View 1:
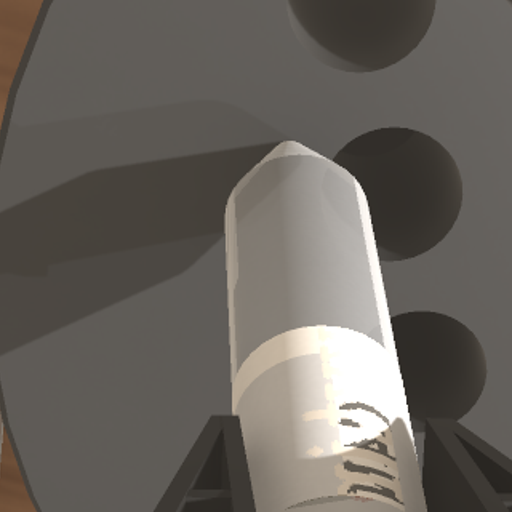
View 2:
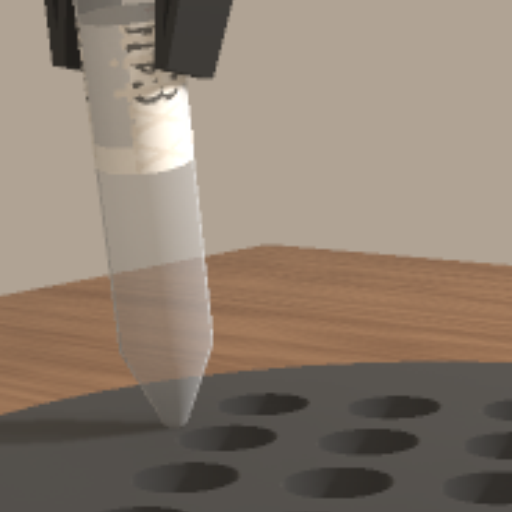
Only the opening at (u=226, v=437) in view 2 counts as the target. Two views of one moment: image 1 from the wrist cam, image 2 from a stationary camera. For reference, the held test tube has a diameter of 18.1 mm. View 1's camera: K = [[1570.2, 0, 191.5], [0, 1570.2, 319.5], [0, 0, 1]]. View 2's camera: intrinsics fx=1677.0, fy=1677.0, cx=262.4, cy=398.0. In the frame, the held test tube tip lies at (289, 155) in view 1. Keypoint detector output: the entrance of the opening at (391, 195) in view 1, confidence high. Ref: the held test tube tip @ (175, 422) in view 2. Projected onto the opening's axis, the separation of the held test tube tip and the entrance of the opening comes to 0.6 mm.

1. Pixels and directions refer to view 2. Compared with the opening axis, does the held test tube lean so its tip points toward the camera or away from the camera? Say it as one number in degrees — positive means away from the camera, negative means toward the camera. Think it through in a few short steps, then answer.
If it were straight, the held test tube would be seen about 76° from end-on
It's seen about 65° from end-on
Its rear end leans 76 - 65 = 11° toward the camera, so its tip points away from the camera
Answer: 11
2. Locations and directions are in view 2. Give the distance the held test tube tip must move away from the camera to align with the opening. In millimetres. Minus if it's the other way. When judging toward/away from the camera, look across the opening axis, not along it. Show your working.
View 2: tip at (175, 422), opening at (226, 437)
View 1: tip at (289, 155), opening at (391, 195)
Let g be the gap along the axis, d the offset away from view 2's camera, and s the offset to the right in view 2
s ≈ -9.6 mm
In view 2 it looks 3.4 mm out along the axis: 0.97 g + 0.25 d = 3.4
In view 1 it looks -8.6 mm out along the axis: 0.34 g - 0.92 d - 0.2 s = -8.6
Solving: g = 0.5 mm, d = 11.6 mm
Answer: -11.6
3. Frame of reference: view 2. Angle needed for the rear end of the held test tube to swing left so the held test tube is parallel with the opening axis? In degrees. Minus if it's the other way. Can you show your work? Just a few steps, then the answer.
Tip at (175, 422)
50 mm back along its center line: (146, 175)
If it were straight, that would be at (162, 165)
The difference has a component of 15.2 px left
At about 5.4 px/mm, that's 15.2 / 5.4 = 2.8 mm
Its rear end leans asin(2.8 / 50) = 3° that way, so its tip points right
Answer: -3
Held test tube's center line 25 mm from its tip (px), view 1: (300, 255)
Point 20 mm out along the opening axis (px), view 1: (404, 248)
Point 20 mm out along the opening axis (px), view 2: (222, 333)
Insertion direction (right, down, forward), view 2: [0.04, 0.97, 0.23]
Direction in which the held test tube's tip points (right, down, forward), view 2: [0.09, 0.91, 0.41]
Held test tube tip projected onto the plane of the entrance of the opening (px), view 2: (175, 425)
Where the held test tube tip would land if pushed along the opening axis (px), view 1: (289, 154)
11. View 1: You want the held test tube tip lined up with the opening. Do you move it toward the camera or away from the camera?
Away
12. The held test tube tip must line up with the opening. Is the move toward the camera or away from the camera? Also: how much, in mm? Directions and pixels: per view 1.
8.2 mm away
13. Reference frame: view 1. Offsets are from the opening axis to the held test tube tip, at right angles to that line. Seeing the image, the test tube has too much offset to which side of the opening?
The left
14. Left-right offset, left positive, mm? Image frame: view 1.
12.6 mm
